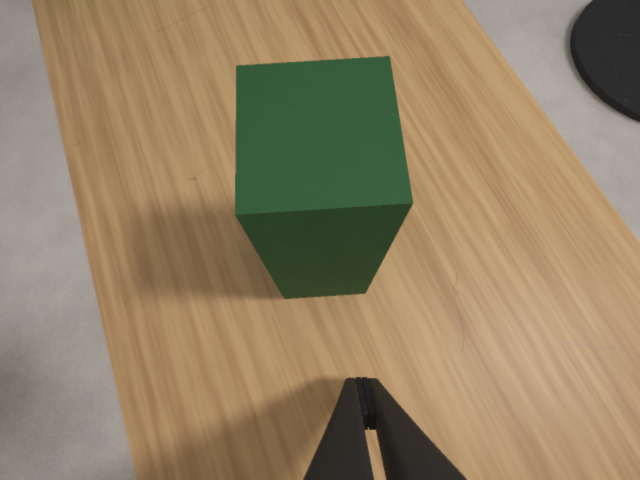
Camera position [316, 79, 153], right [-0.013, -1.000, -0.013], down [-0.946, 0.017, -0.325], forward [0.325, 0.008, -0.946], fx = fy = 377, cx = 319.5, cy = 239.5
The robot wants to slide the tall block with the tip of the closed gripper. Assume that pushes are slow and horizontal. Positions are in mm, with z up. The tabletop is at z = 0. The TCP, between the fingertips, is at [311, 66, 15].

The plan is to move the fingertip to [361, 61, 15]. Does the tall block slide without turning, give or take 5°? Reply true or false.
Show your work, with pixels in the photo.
The push goes from [361, 383] to [368, 244].
In the photo, it goes mostly up.
The center of mass is at [320, 214]. Projected to the push's height, it's at [321, 244].
The push's line passes right of the center of mass.
Pushing up, right of the center of mass, turns it counterclockwise.
Answer: false

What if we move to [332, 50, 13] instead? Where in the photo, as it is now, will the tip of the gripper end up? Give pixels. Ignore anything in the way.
[402, 322]

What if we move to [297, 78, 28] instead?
[328, 435]

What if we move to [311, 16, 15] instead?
[507, 381]

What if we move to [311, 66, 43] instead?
[370, 387]
